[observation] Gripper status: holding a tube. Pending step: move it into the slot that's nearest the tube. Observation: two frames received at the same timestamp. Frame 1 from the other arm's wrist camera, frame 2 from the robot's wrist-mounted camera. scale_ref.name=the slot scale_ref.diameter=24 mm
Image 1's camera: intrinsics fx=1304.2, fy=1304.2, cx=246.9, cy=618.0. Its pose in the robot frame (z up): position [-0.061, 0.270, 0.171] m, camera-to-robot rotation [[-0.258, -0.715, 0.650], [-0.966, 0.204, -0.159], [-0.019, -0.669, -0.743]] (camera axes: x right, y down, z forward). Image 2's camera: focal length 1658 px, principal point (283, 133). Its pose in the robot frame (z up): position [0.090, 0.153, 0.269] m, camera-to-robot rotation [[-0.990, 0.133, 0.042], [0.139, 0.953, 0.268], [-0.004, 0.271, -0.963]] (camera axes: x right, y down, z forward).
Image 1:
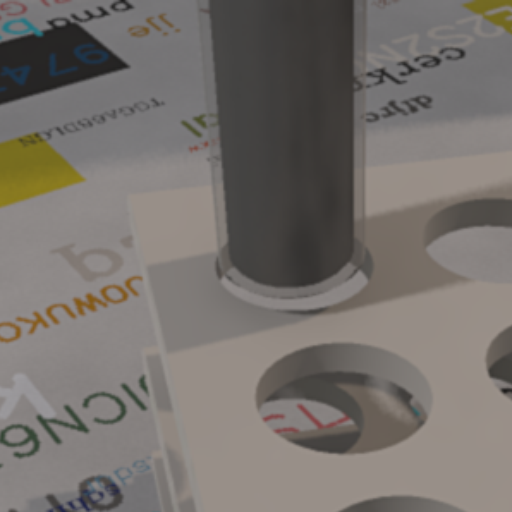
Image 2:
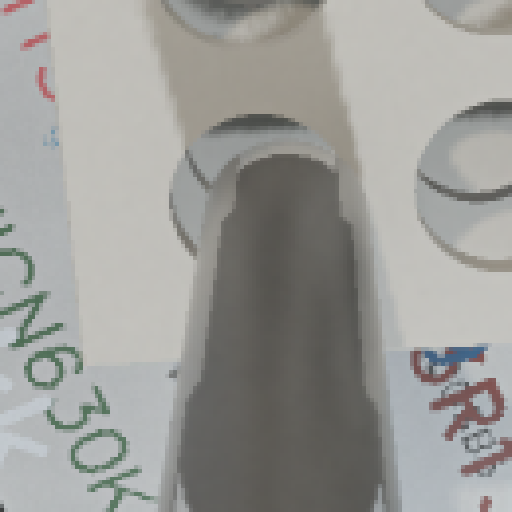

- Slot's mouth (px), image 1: (294, 264)
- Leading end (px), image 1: (291, 260)
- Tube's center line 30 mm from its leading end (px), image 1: (283, 60)
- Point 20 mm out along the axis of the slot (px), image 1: (295, 139)
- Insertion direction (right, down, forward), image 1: [0.02, 0.67, 0.74]
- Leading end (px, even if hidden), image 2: (286, 215)
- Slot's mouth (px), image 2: (260, 201)
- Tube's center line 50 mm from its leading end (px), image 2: (282, 389)
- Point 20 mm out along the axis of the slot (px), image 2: (257, 252)
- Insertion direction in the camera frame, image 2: [0.00, -0.27, 0.96]
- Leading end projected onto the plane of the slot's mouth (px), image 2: (286, 208)
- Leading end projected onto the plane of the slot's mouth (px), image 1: (291, 277)

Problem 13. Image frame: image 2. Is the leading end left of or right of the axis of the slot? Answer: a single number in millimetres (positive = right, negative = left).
3.6

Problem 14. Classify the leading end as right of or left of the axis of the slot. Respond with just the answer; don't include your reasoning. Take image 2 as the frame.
Right

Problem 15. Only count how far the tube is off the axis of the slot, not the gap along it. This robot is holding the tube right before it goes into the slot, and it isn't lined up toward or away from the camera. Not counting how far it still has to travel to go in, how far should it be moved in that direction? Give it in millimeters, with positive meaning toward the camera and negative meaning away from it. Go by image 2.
+0.8 mm

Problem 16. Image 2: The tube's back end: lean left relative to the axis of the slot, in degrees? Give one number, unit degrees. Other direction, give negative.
0

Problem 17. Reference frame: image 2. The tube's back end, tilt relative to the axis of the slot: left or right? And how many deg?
0°

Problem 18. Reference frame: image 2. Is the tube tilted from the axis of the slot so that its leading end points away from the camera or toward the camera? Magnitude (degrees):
Toward, 2°
